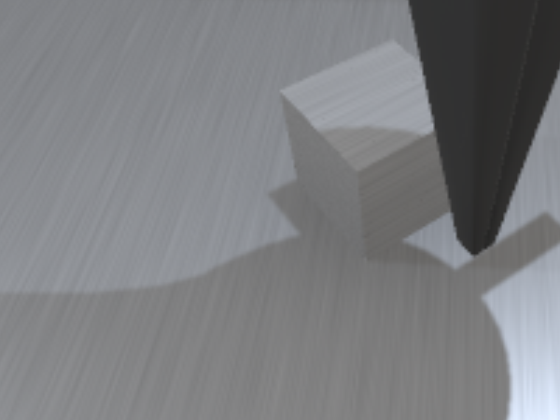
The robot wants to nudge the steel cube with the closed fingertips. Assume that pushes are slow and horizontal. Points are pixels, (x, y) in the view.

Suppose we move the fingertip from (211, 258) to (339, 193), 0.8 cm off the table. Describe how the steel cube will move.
It slides along with almost no turn.
